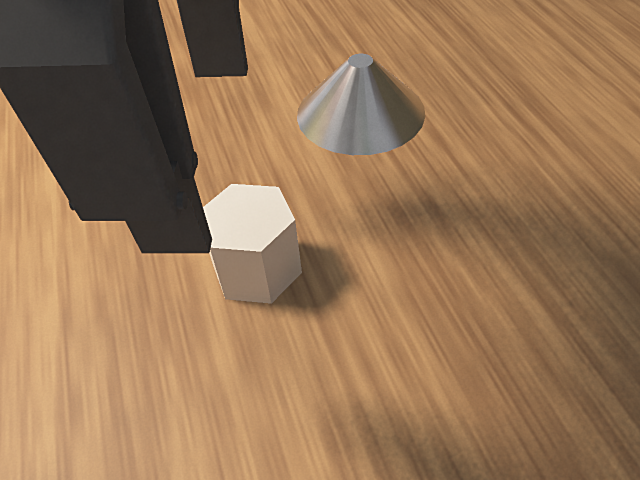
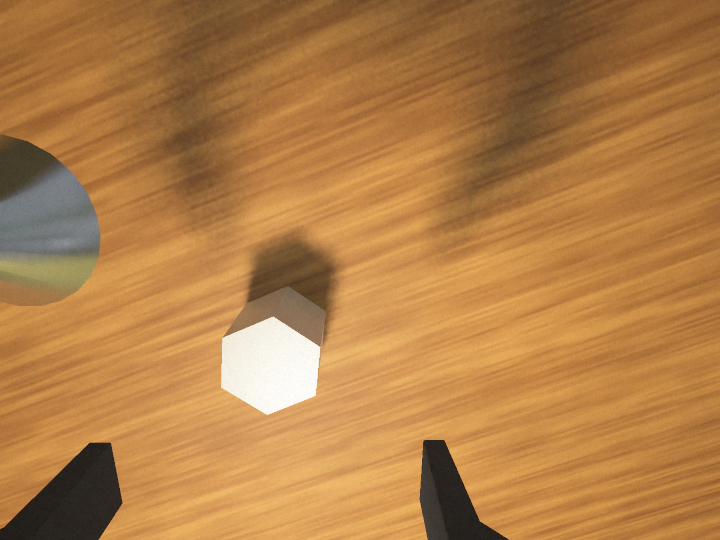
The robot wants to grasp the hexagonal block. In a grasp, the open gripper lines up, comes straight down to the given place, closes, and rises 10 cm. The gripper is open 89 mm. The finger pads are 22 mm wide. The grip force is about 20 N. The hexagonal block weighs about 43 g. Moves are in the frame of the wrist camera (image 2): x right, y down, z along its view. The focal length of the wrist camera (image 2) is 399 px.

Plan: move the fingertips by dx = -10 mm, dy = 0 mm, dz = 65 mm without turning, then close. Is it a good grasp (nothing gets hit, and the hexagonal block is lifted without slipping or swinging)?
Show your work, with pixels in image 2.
Open fingertips: [182, 400] and [378, 399]
Their height above the table: 22 mm
Way in: clear.
The fingers overlap it by 16 mm from their tips.
They only catch its edge, so the first finger pushes it aside.
Answer: No.
